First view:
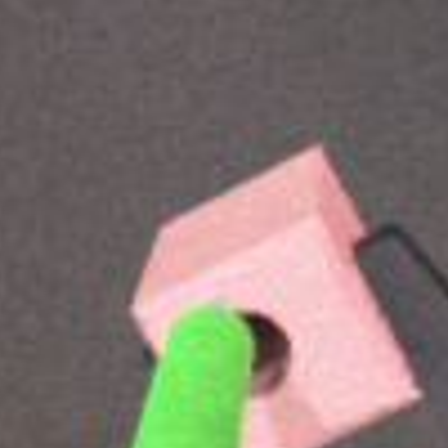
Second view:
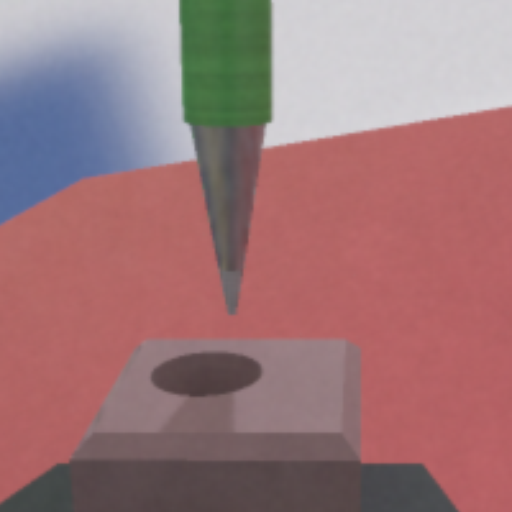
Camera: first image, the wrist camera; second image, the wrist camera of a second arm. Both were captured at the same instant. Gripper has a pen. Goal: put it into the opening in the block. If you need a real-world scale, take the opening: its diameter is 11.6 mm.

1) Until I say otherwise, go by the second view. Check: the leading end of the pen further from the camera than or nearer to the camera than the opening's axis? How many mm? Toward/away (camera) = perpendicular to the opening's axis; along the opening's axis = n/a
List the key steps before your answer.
The second view: leading end at (232, 313), opening at (207, 372)
The first view: leading end at (220, 294), opening at (245, 355)
Let g be the gap along the axis, d the offset away from the second view's camera, and s the offset to the right in the second view
s ≈ 3.0 mm
In the second view it looks 6.4 mm out along the axis: 0.92 g + 0.39 d - 0.01 s = 6.4
In the first view it looks -6.8 mm out along the axis: 0.32 g - 0.67 d - 0.67 s = -6.8
Solving: g = 3.3 mm, d = 8.7 mm
Final answer: 8.7 mm further
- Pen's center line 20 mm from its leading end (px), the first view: (210, 342)
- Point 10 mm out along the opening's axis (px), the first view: (242, 382)
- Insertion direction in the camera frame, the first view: [0.00, -0.23, 0.97]
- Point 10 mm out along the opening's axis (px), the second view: (202, 281)
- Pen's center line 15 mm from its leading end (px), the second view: (229, 182)
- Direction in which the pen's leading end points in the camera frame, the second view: [-0.01, 0.97, 0.25]
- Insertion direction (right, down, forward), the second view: [0.00, 0.96, 0.27]
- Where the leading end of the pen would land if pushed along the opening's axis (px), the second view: (233, 340)
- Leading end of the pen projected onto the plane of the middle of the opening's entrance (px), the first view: (221, 287)
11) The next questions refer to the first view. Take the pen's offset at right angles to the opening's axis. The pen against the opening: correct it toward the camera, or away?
away
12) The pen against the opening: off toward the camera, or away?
toward the camera
